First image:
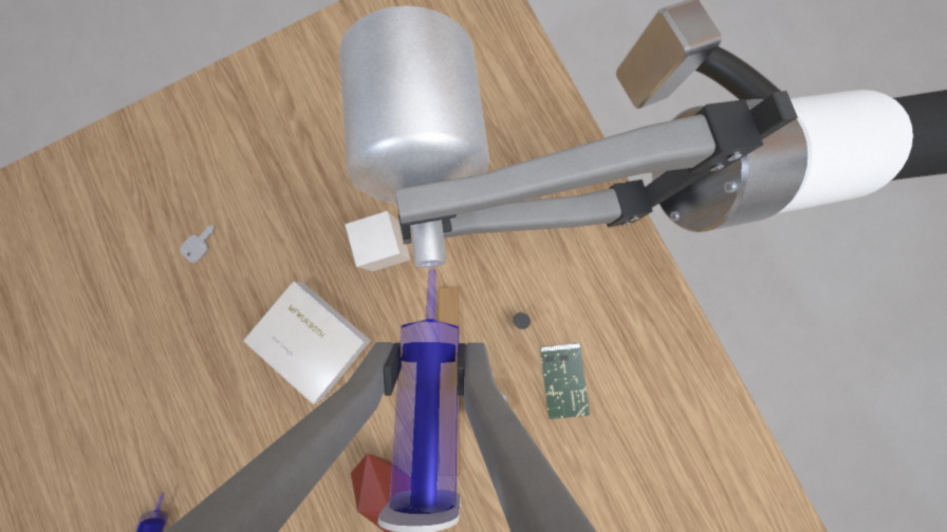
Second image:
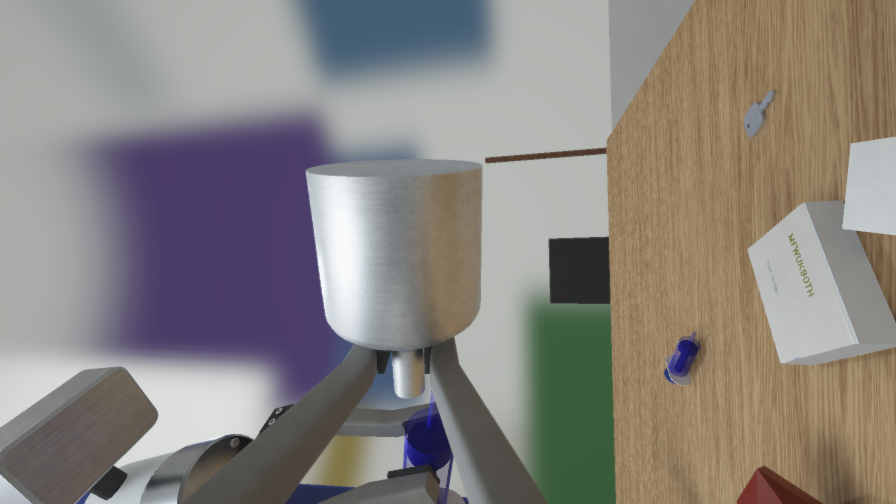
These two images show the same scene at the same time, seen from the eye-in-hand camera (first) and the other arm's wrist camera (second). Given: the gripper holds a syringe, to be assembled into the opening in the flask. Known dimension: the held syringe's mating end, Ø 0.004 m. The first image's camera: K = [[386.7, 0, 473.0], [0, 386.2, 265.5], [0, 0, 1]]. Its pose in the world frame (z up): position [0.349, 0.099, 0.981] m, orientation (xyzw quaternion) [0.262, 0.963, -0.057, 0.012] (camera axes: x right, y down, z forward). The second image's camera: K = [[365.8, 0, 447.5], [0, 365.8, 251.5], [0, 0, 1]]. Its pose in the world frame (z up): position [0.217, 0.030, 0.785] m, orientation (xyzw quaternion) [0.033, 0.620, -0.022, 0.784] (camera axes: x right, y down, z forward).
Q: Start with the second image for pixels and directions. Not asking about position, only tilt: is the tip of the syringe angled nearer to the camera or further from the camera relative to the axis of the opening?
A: nearer
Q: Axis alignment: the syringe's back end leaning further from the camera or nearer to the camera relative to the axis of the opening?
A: further
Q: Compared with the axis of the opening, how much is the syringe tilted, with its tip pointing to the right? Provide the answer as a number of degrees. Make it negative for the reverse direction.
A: 5
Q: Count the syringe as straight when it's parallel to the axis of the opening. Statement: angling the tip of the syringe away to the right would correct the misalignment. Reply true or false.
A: false
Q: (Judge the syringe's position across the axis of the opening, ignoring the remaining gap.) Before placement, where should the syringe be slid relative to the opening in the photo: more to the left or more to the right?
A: It should be slid more to the left.
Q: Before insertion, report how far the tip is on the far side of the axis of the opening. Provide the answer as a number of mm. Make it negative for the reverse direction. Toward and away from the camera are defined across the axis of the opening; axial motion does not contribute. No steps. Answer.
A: -2.1
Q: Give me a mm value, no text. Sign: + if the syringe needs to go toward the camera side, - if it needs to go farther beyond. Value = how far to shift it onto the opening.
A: -2.1
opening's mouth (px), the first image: [430, 264]
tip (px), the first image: [432, 270]
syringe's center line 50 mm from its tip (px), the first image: [427, 400]
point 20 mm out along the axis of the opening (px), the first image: [436, 316]
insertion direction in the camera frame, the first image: [-0.12, -0.97, 0.19]
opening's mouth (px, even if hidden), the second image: [410, 388]
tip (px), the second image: [435, 391]
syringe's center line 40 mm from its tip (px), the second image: [428, 454]
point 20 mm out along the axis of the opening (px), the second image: [412, 427]
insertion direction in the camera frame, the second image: [-0.02, -0.95, -0.32]
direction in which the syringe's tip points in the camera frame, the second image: [0.09, -0.89, -0.45]
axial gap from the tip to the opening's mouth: 0.4 mm
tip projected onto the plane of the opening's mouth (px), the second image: [435, 390]
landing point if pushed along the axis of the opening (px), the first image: [432, 269]
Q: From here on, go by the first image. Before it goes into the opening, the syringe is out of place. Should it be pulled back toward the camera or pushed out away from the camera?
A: Pulled back
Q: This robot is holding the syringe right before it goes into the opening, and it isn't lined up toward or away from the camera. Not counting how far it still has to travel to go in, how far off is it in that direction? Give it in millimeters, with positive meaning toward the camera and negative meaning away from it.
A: -10.4 mm
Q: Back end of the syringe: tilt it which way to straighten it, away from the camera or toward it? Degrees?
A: Away from the camera, 7°
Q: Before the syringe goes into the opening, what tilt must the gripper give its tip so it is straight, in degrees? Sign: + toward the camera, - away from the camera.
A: +7°
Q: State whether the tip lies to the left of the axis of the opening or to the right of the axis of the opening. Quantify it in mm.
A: right, 0.5 mm
